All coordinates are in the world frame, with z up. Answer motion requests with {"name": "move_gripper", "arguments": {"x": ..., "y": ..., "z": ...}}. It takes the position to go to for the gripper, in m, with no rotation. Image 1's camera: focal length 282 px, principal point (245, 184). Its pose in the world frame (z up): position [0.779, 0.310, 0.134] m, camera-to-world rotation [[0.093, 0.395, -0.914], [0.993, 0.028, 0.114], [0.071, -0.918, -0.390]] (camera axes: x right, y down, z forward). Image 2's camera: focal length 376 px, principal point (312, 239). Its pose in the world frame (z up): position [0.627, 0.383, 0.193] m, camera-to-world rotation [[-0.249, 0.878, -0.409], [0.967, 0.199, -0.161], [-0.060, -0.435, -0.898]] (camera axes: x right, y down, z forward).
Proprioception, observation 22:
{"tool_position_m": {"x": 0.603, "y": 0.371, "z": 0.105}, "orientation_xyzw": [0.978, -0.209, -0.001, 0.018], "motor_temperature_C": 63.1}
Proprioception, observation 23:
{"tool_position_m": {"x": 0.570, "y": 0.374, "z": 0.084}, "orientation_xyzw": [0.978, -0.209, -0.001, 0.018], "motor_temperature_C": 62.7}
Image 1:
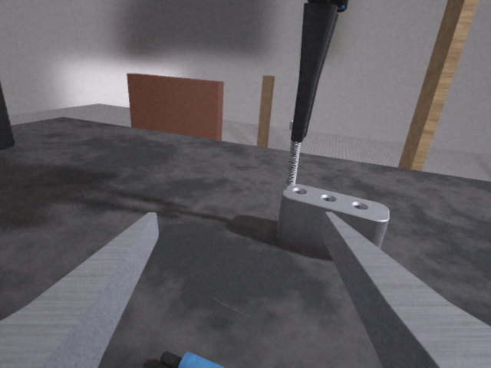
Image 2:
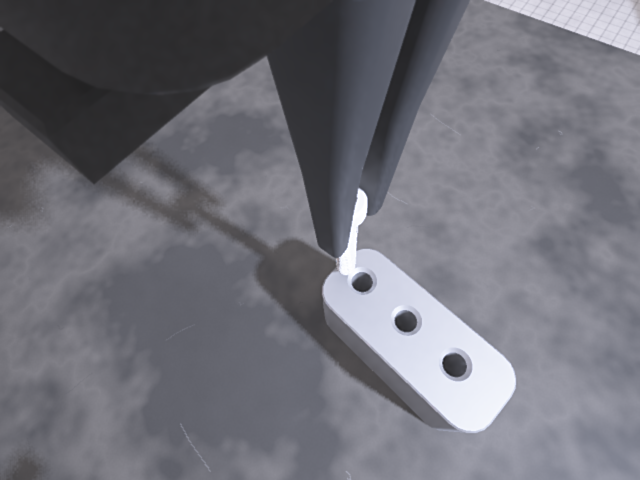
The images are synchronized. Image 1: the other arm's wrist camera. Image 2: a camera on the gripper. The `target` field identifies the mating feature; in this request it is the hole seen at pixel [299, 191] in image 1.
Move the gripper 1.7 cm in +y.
{"name": "move_gripper", "arguments": {"x": 0.570, "y": 0.391, "z": 0.084}}
